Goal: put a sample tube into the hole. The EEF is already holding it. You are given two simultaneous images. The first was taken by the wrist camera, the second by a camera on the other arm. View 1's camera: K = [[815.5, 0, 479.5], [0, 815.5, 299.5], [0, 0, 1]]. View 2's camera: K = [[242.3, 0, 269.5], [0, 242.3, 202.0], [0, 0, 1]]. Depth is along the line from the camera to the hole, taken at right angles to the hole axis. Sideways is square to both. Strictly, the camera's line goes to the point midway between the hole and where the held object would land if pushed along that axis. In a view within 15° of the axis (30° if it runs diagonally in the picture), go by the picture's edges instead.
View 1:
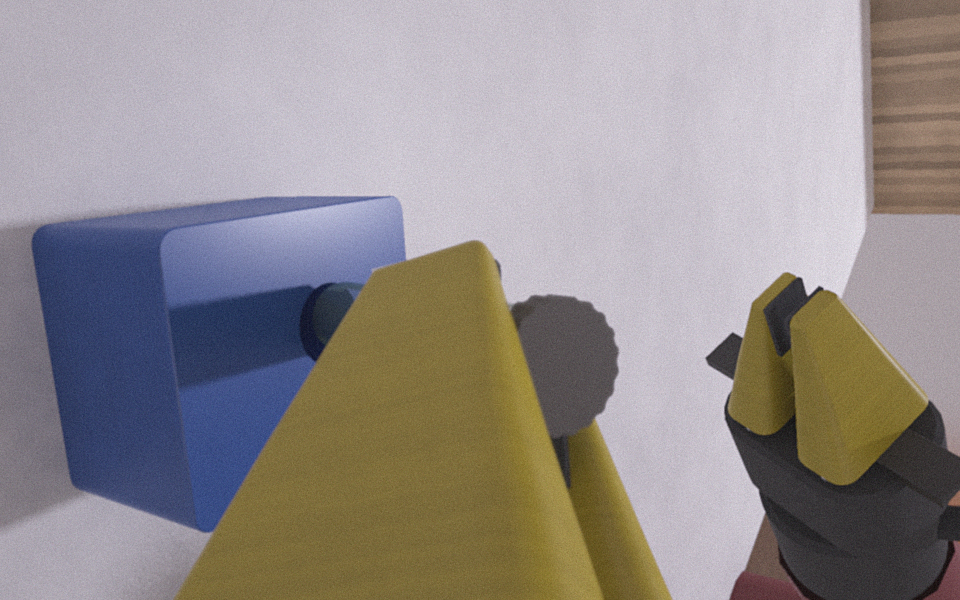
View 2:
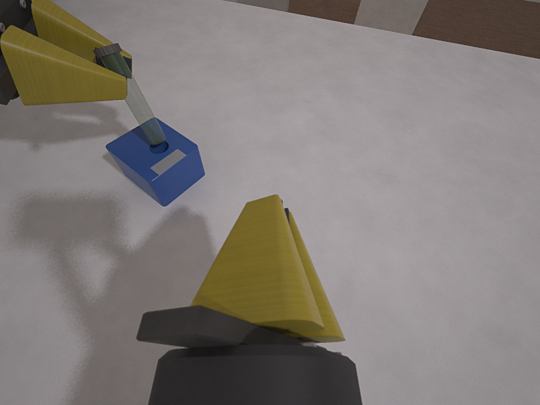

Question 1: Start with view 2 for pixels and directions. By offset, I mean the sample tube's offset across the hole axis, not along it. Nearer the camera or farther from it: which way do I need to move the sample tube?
Nearer the camera.
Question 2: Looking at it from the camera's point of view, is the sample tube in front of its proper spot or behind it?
behind
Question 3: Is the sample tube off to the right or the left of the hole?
It's off to the right.
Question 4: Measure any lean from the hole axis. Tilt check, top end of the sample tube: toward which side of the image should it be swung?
Right
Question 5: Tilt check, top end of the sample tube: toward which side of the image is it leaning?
Left
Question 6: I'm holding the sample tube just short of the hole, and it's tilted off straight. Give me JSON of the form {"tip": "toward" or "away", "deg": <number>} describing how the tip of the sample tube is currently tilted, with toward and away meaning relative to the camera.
{"tip": "toward", "deg": 25}
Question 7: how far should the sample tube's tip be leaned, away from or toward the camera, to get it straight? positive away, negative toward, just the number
+25°
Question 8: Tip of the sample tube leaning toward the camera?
Yes
